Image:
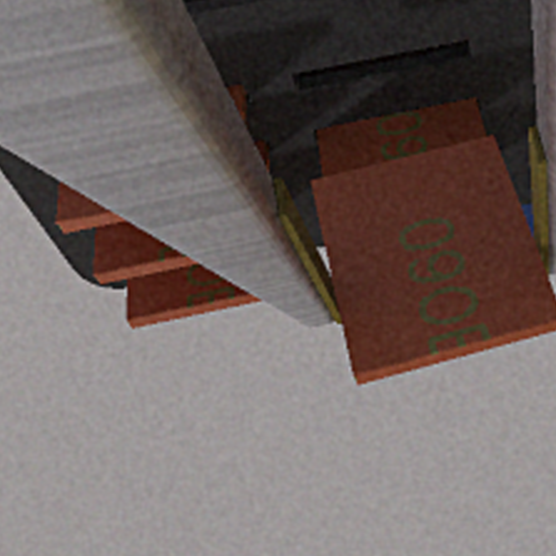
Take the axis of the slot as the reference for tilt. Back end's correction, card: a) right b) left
b
